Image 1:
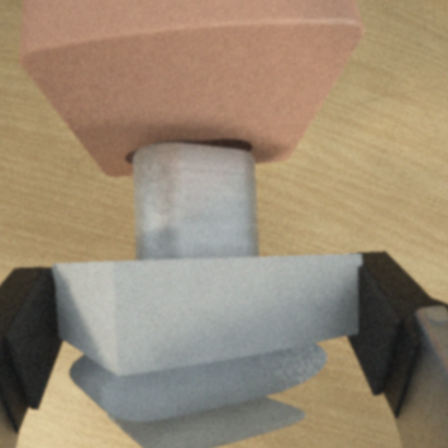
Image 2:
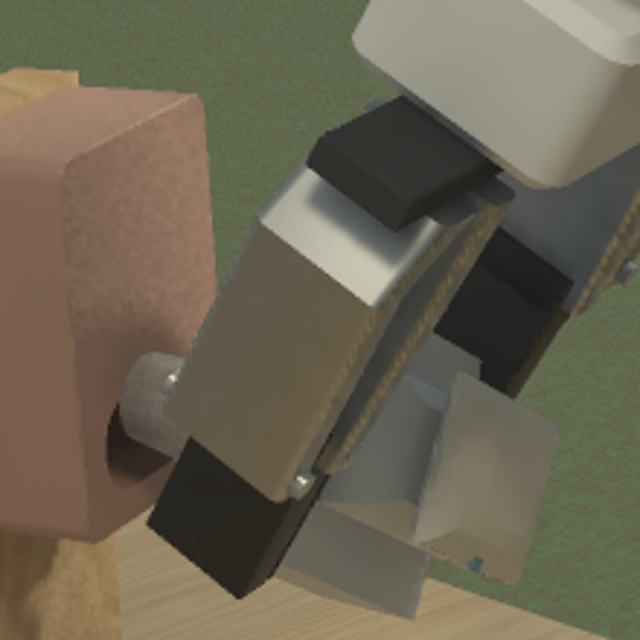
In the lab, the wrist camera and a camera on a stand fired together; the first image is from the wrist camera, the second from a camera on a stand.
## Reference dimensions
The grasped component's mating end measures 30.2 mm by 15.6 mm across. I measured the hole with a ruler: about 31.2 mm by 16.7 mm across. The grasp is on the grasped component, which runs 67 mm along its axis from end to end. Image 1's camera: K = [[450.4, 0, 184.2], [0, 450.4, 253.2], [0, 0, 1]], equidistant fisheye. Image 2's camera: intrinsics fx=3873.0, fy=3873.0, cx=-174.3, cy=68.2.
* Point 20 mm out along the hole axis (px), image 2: [254, 439]
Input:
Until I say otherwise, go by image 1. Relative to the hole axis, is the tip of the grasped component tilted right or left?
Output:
Right
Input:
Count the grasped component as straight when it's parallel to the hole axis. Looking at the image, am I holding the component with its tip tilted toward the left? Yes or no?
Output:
No
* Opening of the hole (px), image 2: [150, 427]
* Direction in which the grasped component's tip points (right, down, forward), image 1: [-0.03, -1.00, 0.01]
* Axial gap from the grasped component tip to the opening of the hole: 2 mm
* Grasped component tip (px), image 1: [196, 153]
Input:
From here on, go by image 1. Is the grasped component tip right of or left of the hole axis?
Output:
Right
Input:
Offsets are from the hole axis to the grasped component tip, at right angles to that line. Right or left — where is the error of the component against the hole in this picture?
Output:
Right
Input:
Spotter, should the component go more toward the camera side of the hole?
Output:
No
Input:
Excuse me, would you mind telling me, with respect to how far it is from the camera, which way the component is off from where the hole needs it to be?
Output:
Too near the camera
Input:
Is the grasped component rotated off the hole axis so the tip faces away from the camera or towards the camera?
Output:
Towards
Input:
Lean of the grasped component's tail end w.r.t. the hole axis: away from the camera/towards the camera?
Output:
Away
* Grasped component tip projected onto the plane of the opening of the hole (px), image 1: [195, 147]
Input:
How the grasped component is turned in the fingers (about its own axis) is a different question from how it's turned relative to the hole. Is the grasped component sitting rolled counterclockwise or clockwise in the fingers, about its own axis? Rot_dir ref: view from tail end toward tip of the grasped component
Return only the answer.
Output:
Clockwise
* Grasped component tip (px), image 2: [161, 404]
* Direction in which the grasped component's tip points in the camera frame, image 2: [-0.80, -0.15, 0.58]
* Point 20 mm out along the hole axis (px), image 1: [196, 234]
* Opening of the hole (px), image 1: [188, 153]
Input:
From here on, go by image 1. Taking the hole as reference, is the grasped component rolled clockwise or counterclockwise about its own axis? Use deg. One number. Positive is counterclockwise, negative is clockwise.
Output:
-30
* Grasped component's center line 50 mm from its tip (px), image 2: [419, 465]
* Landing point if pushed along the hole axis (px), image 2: [153, 403]
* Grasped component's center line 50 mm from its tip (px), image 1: [202, 368]
